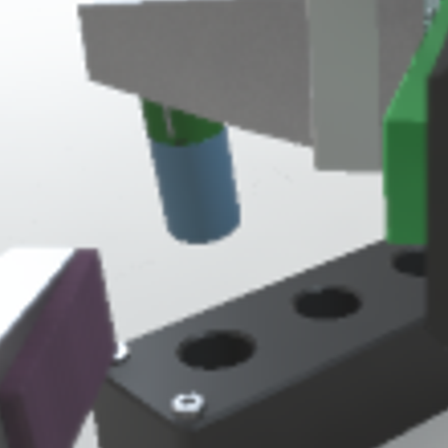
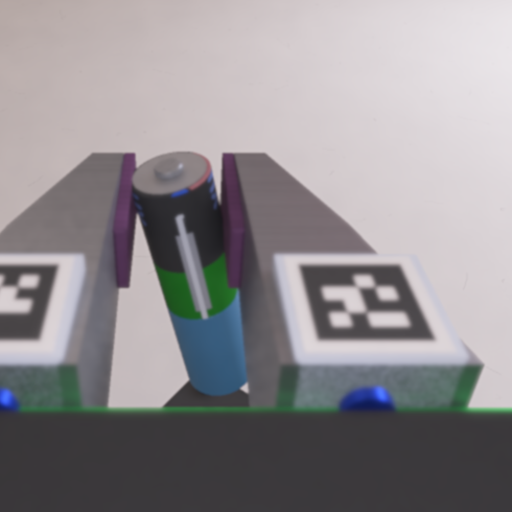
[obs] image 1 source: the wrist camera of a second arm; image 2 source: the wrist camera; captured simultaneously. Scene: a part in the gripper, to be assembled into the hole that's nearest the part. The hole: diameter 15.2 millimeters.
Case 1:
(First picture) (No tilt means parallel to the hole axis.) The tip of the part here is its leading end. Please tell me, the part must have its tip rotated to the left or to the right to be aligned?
To the left.

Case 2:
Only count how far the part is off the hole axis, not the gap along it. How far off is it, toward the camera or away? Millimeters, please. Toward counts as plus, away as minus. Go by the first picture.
+5.3 mm

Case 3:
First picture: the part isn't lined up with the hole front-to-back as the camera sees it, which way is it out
forward, toward the camera

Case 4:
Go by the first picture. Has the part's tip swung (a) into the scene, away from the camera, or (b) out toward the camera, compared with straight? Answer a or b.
a

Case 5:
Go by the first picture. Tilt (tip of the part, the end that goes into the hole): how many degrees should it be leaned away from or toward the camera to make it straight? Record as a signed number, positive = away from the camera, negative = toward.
-12°

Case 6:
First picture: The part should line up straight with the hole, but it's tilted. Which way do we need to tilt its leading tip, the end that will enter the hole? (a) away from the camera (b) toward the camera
b
